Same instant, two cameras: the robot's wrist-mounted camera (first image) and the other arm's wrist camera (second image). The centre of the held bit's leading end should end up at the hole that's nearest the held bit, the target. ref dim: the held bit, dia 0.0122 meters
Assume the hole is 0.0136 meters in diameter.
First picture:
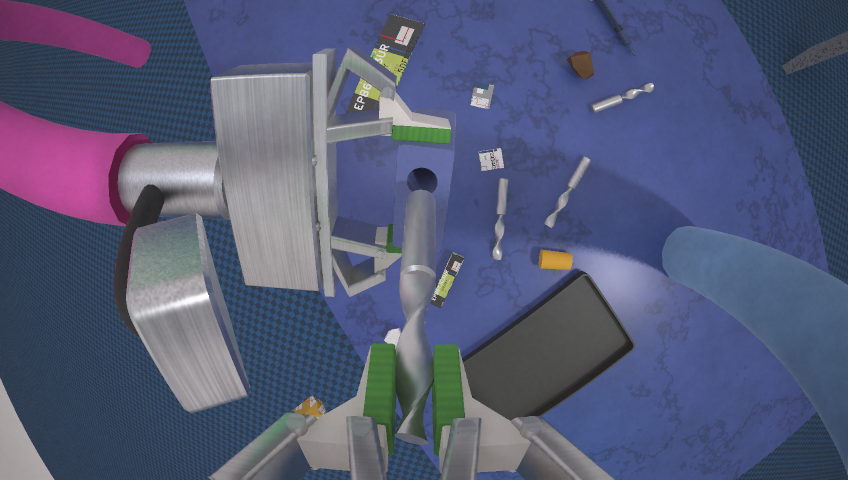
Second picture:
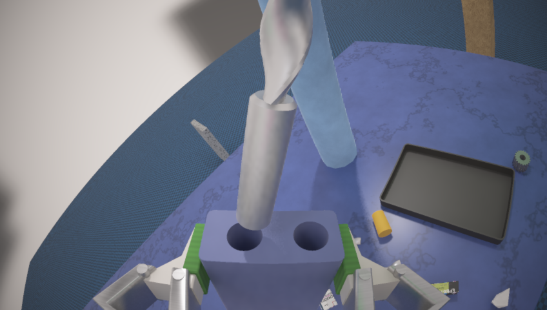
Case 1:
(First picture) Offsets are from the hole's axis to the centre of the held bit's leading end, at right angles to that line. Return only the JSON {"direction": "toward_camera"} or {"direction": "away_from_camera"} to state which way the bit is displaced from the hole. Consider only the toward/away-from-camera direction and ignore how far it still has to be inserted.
{"direction": "away_from_camera"}
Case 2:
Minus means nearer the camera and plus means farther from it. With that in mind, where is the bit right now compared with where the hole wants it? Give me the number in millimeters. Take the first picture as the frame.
+4 mm
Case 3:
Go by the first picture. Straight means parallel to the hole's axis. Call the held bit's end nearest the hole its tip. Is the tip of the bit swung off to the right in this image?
No.
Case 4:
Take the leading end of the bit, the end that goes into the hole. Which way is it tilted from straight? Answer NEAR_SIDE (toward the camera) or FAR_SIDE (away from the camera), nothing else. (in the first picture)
NEAR_SIDE
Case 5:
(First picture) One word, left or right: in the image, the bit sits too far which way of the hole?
right
